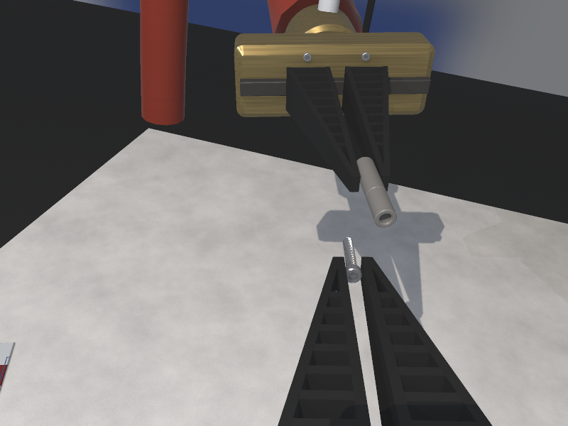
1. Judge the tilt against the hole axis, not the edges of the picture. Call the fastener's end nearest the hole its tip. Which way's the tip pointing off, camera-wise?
Away from the camera.
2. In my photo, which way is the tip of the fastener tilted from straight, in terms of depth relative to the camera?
Away from the camera
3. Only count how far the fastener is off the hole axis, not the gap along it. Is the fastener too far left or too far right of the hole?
left
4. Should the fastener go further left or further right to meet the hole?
right
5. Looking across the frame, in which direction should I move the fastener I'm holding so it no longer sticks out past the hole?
To the right.
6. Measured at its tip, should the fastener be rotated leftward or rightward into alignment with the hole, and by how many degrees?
Leftward, 3°
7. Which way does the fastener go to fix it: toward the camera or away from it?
Toward the camera, 2 mm.
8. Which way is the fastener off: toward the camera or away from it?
Away from the camera, 2 mm.
